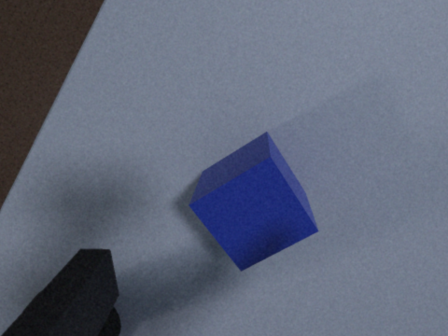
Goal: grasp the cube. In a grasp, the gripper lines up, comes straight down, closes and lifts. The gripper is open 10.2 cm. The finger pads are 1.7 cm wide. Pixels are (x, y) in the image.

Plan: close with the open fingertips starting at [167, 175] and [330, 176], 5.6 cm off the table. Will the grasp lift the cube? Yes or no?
No
